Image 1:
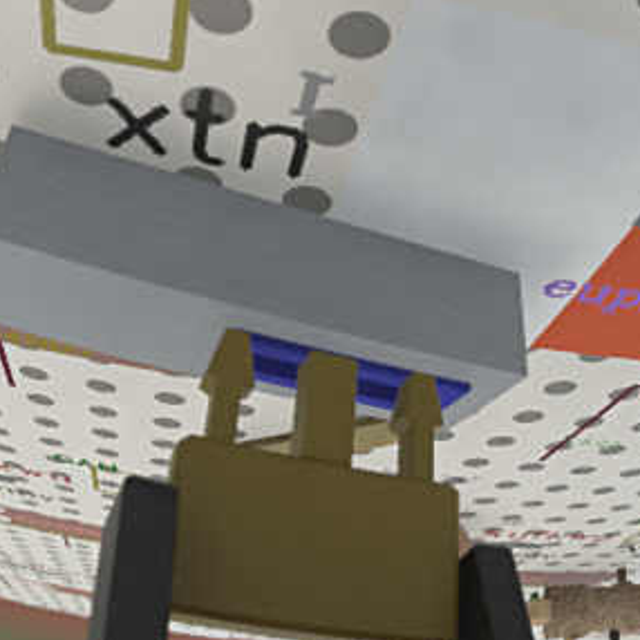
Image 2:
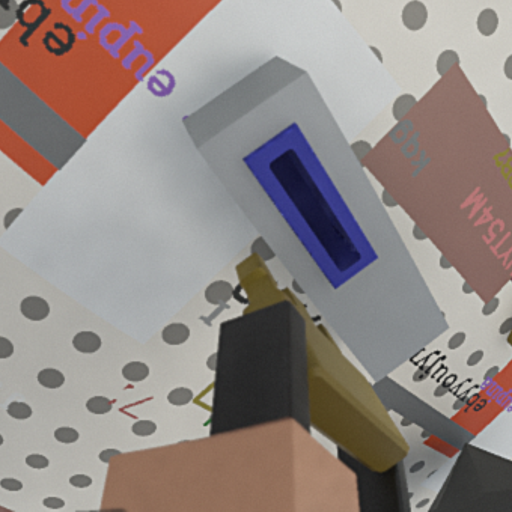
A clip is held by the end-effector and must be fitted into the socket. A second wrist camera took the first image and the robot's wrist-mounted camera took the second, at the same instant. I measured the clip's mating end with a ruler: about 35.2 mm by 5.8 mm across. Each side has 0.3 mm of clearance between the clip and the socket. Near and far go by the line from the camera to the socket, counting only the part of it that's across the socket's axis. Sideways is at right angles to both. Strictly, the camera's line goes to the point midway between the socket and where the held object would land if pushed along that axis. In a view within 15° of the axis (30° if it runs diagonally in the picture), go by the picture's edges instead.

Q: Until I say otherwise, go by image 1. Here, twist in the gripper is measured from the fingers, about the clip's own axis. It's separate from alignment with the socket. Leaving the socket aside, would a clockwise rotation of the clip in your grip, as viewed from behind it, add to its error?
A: No

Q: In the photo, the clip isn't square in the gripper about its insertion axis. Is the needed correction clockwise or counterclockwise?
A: Clockwise

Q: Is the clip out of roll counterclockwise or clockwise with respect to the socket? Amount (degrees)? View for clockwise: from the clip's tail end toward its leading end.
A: Counterclockwise, 3.0 degrees

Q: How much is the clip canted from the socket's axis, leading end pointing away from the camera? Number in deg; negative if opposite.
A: +2.3

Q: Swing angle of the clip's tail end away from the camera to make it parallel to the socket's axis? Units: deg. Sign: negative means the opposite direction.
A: +2.3

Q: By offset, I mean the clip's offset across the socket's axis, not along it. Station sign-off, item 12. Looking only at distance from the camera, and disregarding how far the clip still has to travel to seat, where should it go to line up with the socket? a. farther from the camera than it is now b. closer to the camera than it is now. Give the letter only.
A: a

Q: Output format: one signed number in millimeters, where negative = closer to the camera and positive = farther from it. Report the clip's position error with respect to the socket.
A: -20.0

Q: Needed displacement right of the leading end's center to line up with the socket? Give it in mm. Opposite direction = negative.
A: +2.3

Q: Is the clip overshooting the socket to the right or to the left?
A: left
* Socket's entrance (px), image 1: (341, 383)
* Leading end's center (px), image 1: (327, 361)
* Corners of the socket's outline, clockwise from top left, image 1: (246, 351), (443, 396), (425, 409), (234, 367)
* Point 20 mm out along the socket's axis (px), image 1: (334, 496)
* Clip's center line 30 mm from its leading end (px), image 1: (311, 565)
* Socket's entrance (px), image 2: (318, 215)
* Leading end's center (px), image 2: (284, 301)
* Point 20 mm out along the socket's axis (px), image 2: (356, 258)
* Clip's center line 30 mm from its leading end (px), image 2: (333, 394)
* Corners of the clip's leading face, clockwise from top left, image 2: (233, 267), (255, 251), (328, 330), (308, 343)
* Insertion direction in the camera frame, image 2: [-0.32, -0.32, 0.89]
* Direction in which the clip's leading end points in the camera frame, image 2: [-0.30, -0.35, 0.88]
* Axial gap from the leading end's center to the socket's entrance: 6.0 mm
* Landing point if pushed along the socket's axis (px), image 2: (276, 287)
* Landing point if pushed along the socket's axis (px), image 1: (330, 325)

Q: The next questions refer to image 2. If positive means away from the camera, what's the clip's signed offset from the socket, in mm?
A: +9.9 mm

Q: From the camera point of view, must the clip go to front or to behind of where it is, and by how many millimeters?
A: To front, 9.9 mm

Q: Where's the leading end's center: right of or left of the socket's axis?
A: Left

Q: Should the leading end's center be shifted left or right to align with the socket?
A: Right
